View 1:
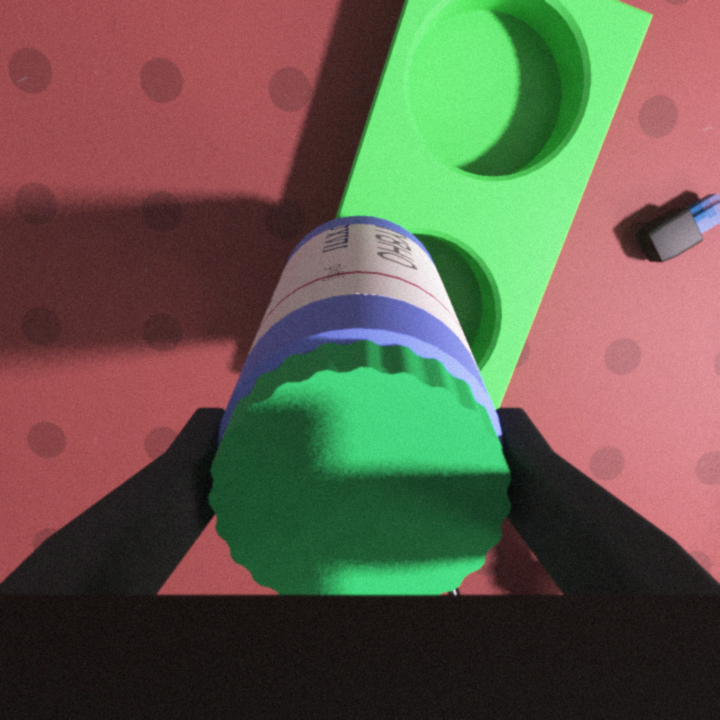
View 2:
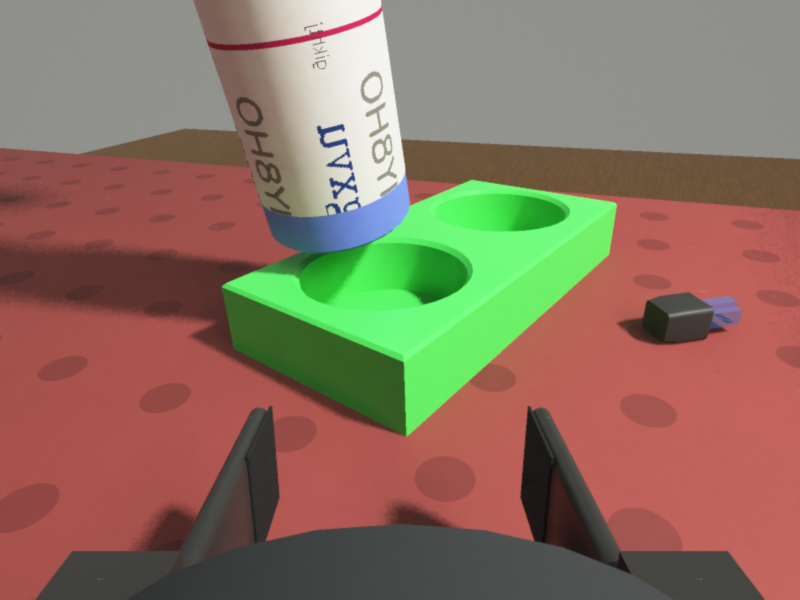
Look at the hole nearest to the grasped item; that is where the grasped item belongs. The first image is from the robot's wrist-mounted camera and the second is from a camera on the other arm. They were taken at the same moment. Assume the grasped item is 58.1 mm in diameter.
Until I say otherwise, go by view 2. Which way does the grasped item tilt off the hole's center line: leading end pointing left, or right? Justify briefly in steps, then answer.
Leading end at [340, 217]
50 mm back along its center line: [311, 94]
If it were straight, that would be at [330, 87]
The difference has a component of 17.4 px left
At about 2.76 px/mm, that's 17.4 / 2.76 = 6.3 mm
Its rear end leans asin(6.3 / 50) = 7° that way, so its leading end points right
=> right

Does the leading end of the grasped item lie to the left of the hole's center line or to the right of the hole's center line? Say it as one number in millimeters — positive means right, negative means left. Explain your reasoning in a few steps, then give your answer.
Leading end at [340, 217], hole at [383, 268]
Gap along the axis ≈ 15.6 mm
Pushed straight in, it lands at [343, 252]
Its miss has a component of 38.1 px left
Scale that way ≈ 2.44 px/mm
Offset = 38.1 / 2.44 = 15.6 mm
=> -15.6

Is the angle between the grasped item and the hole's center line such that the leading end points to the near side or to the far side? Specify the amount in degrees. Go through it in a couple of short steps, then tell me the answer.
If it were straight, the grasped item would be seen about 72° from end-on
It's seen about 62° from end-on
Its rear end leans 72 - 62 = 10° to the near side, so its leading end points to the far side
=> far side, 10°

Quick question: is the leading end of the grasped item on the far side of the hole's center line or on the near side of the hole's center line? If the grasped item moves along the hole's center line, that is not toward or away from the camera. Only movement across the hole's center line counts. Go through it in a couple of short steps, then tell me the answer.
Leading end at [340, 217], hole at [383, 268]
Gap along the axis ≈ 15.6 mm
Pushed straight in, it lands at [343, 252]
Its miss has a component of 18.6 px to the far side
Scale that way ≈ 0.94 px/mm
Offset = 18.6 / 0.94 = 19.8 mm
=> far side

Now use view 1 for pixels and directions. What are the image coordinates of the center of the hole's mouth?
[414, 318]

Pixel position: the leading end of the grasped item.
[360, 293]

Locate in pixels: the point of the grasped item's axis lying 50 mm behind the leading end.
[360, 345]

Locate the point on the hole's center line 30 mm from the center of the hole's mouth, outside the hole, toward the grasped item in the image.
[425, 329]

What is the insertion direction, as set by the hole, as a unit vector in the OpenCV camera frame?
[-0.04, -0.20, 0.98]

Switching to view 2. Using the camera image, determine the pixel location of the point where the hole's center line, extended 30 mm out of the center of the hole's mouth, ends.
[379, 194]

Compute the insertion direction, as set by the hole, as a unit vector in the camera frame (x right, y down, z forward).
[0.03, 0.89, 0.46]

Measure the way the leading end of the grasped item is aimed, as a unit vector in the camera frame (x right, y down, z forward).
[0.14, 0.78, 0.61]

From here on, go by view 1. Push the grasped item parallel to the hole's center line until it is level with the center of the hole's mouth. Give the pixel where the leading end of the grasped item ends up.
[358, 289]

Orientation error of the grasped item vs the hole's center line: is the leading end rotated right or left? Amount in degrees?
right, 2°
